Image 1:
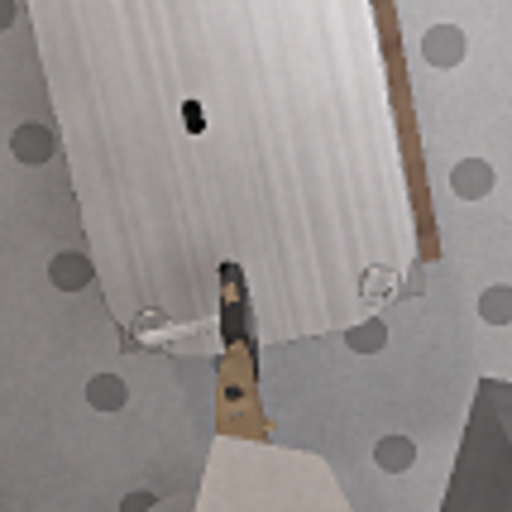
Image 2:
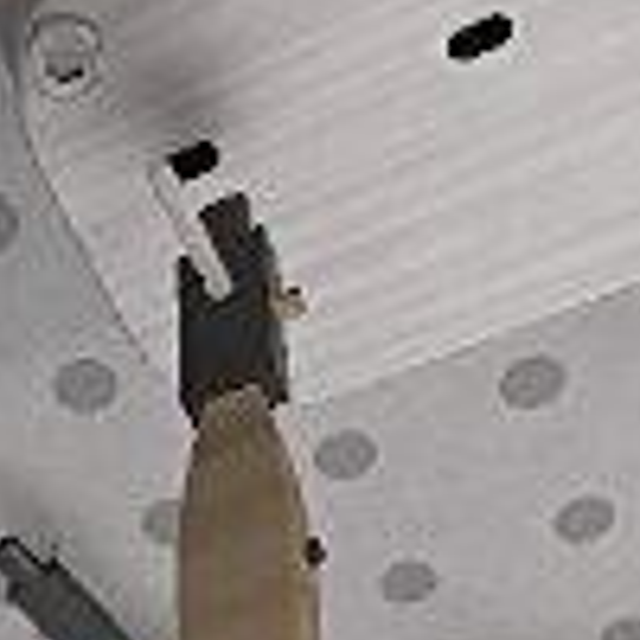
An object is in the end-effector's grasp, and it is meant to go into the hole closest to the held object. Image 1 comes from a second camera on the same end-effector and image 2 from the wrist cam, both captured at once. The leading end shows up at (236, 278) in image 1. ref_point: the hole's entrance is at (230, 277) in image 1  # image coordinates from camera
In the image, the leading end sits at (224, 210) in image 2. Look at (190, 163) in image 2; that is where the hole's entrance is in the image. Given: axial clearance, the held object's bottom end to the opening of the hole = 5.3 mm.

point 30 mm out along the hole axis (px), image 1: (225, 394)
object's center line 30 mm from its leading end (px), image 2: (243, 516)
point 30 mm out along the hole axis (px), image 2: (208, 438)
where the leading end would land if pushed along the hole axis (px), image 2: (221, 168)
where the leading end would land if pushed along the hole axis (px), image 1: (237, 262)
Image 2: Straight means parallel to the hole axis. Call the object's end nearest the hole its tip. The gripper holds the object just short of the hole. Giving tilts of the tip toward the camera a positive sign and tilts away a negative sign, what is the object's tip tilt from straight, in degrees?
+2°
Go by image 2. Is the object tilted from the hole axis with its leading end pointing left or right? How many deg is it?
right, 1°
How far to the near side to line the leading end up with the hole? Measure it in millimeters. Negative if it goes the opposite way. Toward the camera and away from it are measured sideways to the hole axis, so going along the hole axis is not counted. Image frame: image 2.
0.6
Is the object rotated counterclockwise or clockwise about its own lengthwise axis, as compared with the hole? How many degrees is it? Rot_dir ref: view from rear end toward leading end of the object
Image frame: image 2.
Can't tell exactly from this view: probably between 9° clockwise and 19° counterclockwise. A closer look or another angle would help.
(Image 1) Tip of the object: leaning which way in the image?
Left
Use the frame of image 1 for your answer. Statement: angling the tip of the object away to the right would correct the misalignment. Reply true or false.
true
